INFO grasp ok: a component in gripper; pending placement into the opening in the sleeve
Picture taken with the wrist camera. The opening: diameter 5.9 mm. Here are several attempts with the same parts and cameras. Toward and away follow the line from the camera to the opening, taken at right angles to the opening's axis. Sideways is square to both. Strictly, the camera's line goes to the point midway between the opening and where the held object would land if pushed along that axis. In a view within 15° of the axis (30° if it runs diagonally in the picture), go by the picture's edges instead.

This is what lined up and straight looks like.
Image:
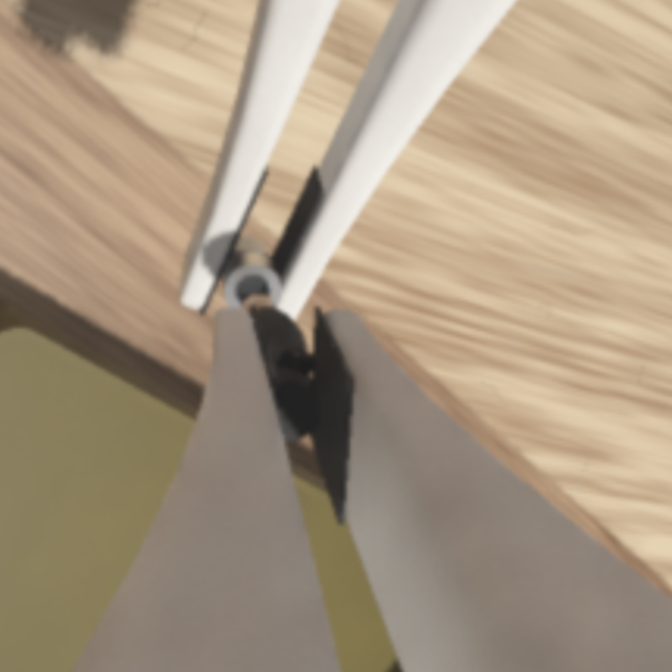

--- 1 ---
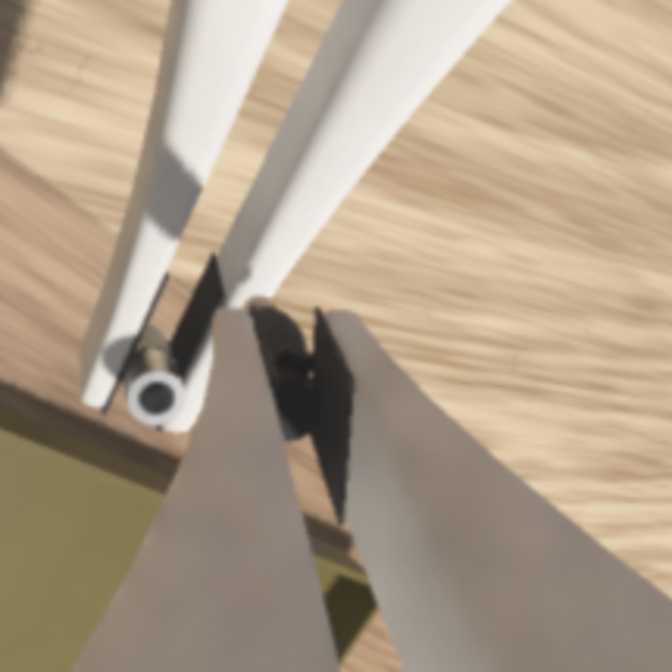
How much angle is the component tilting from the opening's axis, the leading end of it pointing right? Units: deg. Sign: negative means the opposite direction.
4
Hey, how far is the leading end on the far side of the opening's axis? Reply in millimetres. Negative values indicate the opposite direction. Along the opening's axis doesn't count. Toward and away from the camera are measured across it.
-8.8
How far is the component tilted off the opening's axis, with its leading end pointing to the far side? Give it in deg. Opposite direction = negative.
7
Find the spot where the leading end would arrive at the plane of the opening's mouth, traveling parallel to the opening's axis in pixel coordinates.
(255, 306)
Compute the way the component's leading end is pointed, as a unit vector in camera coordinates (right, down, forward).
[0.02, -0.29, 0.96]

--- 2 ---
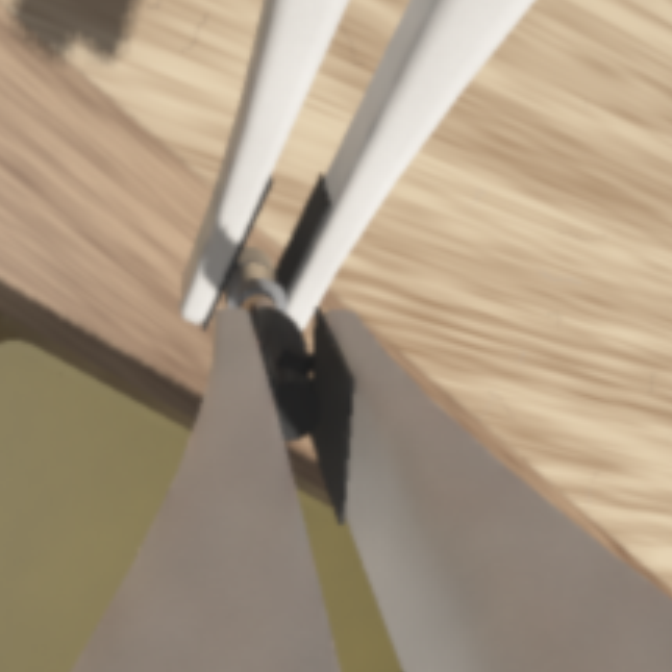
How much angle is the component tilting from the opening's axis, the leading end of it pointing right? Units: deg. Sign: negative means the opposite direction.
0
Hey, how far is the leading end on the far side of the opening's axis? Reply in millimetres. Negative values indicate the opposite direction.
0.0
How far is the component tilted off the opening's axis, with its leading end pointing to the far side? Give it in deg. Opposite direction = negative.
0
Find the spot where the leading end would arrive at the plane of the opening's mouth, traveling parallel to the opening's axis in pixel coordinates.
(257, 306)
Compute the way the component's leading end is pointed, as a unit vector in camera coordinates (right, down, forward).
[0.02, -0.29, 0.96]

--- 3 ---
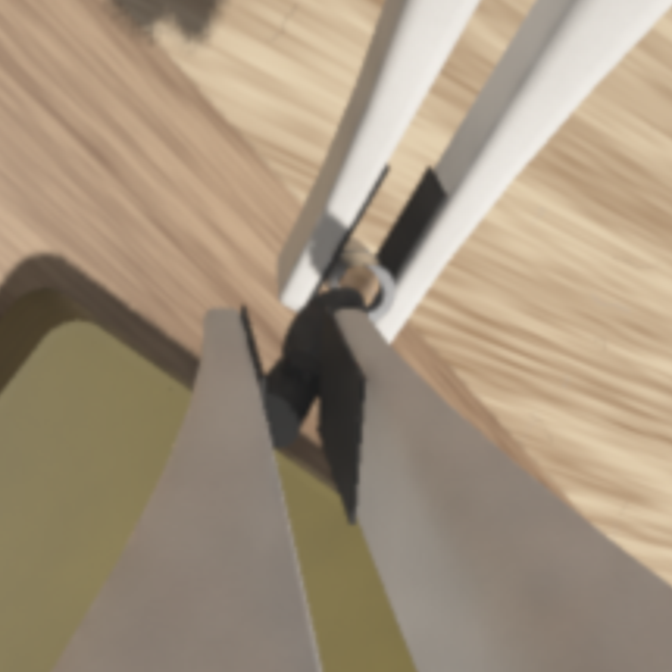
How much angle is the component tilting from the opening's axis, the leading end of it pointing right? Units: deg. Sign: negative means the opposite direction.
24
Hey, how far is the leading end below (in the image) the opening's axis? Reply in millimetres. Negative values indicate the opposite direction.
-2.4
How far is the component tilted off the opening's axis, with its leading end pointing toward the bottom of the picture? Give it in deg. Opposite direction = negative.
-10
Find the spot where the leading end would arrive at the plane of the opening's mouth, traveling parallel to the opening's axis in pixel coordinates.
(360, 279)
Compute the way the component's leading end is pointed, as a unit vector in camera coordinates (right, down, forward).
[0.42, -0.42, 0.81]

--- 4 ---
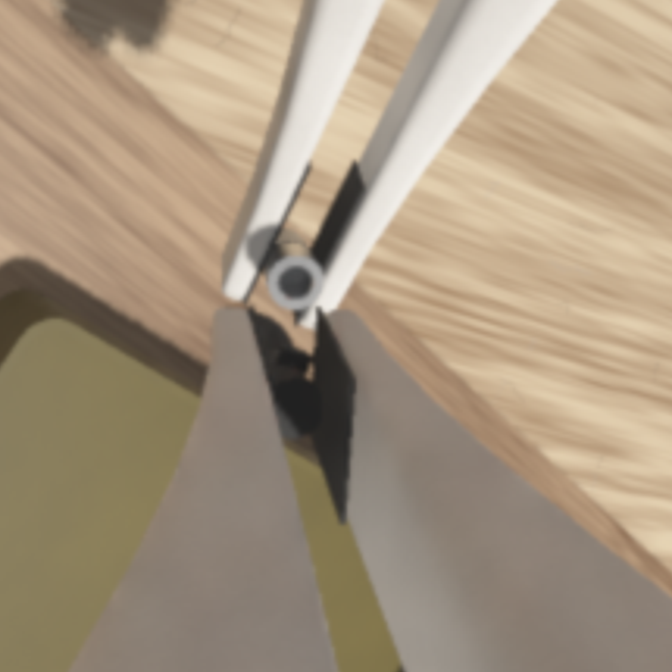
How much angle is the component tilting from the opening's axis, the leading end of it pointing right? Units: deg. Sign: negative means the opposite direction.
-6
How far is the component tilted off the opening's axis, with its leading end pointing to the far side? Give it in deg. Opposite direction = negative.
0
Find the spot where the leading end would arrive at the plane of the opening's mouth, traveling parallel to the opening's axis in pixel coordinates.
(229, 290)
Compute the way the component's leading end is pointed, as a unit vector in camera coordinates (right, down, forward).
[-0.07, -0.25, 0.96]

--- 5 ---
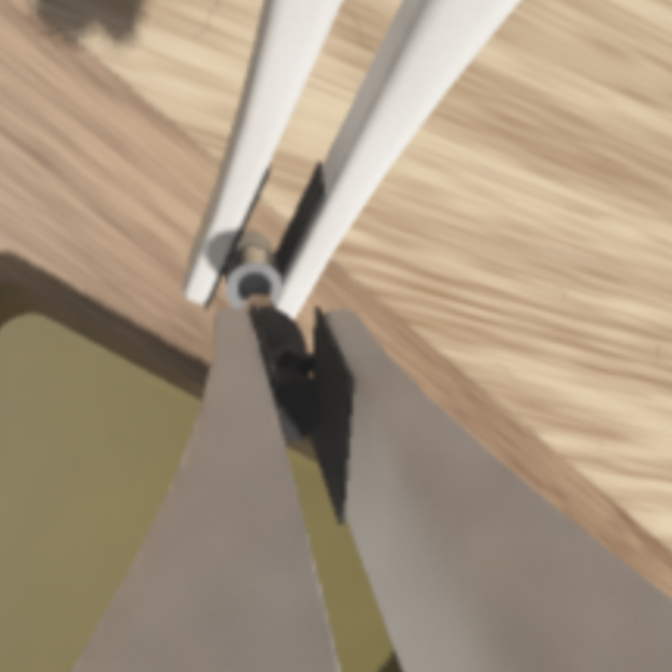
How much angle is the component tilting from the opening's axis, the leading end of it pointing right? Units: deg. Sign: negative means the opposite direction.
-2
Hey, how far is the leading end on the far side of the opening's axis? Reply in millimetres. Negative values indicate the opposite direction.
-1.2
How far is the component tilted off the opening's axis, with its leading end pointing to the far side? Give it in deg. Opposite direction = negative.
2
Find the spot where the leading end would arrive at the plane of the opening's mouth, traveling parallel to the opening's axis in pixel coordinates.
(253, 282)
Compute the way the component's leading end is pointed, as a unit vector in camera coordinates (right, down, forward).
[0.02, -0.29, 0.96]

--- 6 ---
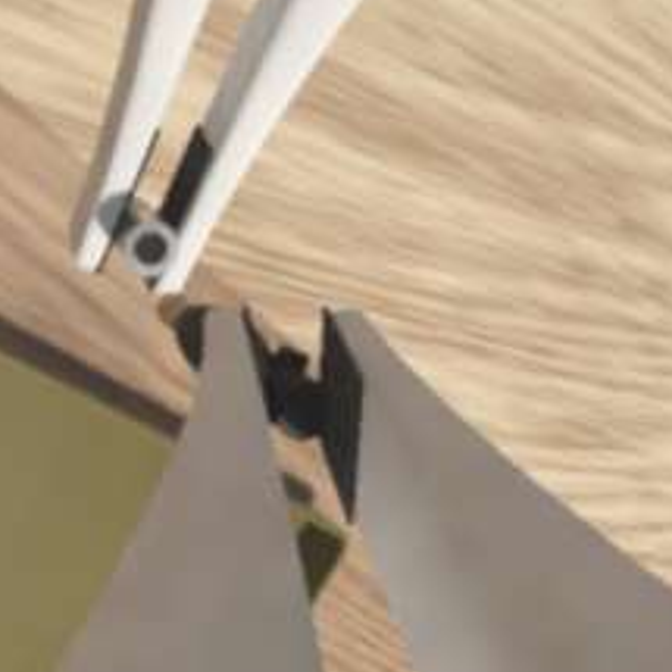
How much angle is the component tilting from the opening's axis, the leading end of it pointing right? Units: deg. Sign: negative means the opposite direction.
-11
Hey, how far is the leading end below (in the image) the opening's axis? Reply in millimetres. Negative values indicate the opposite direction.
4.7
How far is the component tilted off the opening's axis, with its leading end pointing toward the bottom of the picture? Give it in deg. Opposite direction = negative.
-1
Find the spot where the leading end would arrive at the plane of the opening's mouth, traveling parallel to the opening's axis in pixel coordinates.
(149, 275)
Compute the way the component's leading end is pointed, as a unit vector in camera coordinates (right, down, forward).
[-0.34, -0.30, 0.89]

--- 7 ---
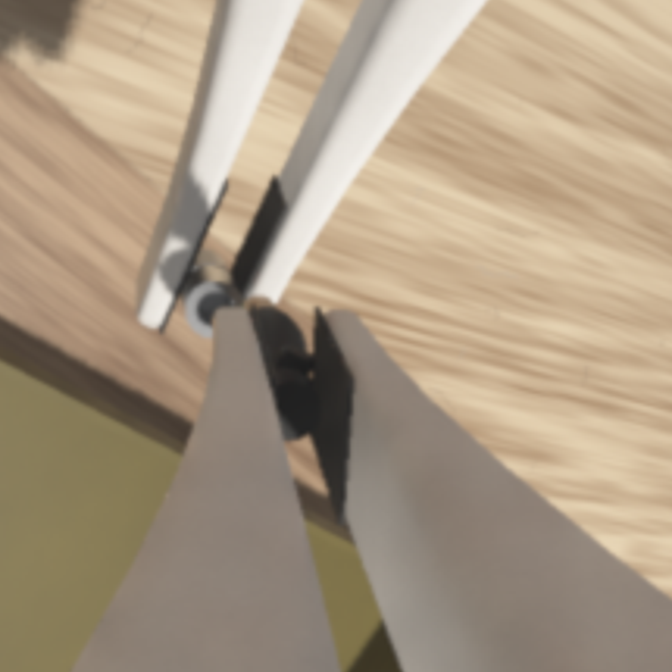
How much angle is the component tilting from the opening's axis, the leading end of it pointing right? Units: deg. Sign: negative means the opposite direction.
3
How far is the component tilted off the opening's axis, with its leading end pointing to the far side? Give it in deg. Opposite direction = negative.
2
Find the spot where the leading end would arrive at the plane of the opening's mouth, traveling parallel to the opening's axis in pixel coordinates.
(257, 308)
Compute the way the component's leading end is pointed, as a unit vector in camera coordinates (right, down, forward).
[0.02, -0.29, 0.96]
